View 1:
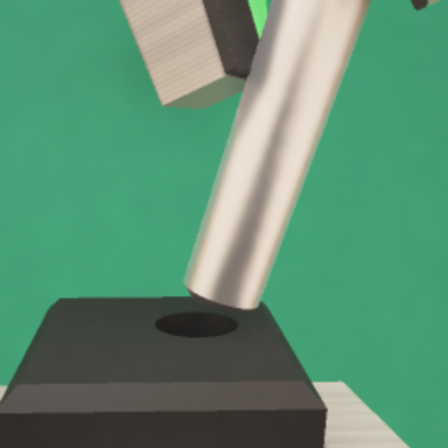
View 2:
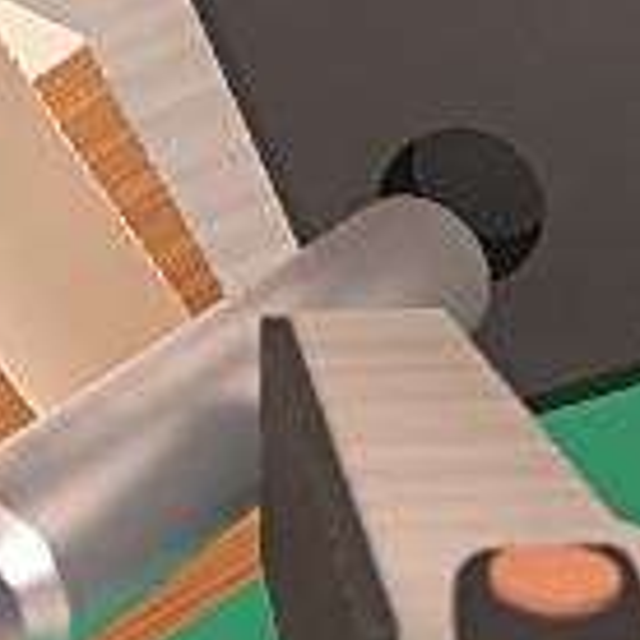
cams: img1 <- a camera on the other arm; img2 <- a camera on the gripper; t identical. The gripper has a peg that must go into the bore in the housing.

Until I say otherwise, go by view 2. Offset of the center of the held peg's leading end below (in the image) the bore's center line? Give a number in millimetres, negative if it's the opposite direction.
3.7
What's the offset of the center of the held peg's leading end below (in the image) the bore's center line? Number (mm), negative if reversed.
3.7
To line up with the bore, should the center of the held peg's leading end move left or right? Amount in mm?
Right, 1.8 mm
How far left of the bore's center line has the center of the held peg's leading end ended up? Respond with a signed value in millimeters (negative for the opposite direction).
1.8
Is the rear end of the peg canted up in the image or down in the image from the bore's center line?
Down
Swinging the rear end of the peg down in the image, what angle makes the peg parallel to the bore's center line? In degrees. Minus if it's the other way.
-5
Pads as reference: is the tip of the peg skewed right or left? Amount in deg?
Right, 38°
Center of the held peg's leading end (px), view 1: (217, 302)
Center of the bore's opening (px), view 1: (196, 324)
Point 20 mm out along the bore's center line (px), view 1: (198, 178)
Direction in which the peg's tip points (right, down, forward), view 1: [-0.29, 0.87, 0.40]
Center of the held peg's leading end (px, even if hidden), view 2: (425, 265)
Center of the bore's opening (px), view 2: (459, 208)
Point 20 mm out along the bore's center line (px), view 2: (404, 293)
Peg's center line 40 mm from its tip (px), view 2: (90, 508)
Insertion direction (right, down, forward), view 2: [0.33, -0.31, 0.89]
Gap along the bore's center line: 2.5 mm
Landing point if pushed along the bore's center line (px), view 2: (431, 256)
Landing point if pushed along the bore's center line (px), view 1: (217, 318)
